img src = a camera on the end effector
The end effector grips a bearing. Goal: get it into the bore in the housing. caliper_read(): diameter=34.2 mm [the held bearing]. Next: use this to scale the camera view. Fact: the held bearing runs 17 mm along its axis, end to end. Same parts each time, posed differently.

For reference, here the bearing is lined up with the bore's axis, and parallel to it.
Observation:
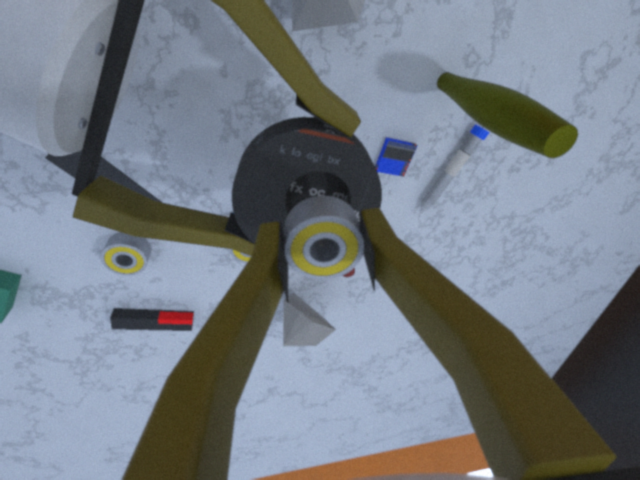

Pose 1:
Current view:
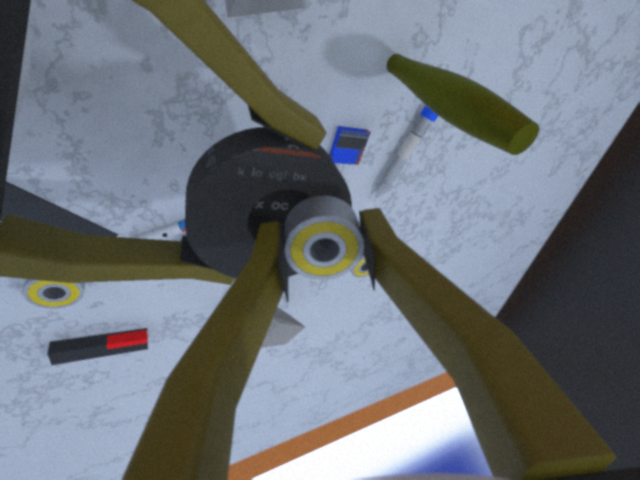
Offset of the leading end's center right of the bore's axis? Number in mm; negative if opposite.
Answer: 14.9

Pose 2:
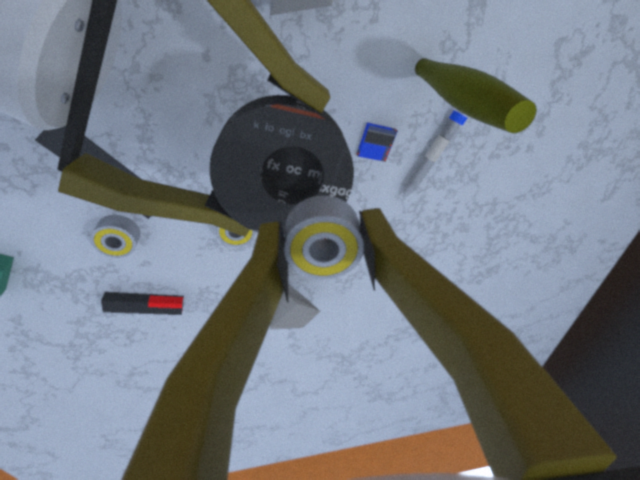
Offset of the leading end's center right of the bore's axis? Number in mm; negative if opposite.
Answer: 12.9

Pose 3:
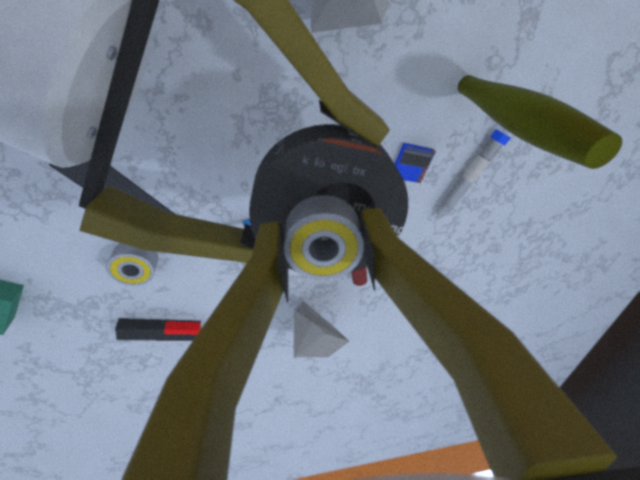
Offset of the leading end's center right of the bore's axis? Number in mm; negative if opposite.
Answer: -9.6

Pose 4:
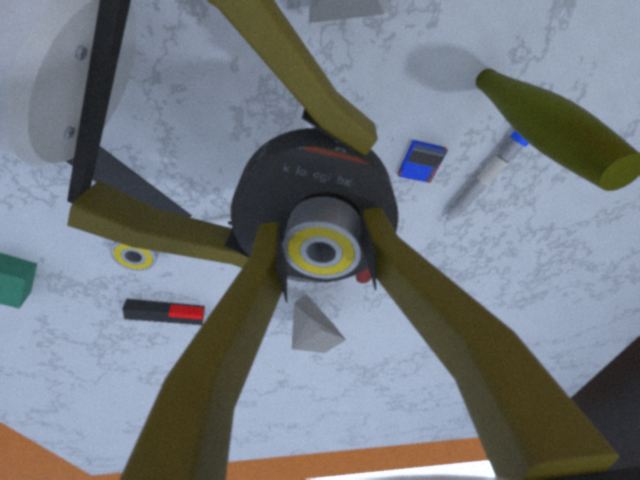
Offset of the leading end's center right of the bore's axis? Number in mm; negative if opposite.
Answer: -0.1

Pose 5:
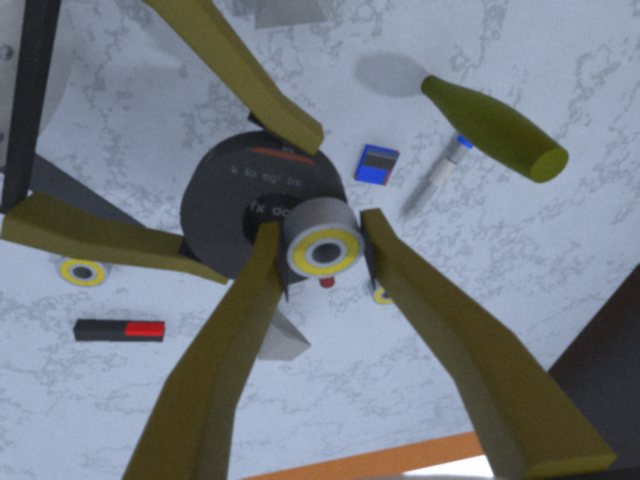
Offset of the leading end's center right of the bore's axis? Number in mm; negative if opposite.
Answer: 19.0
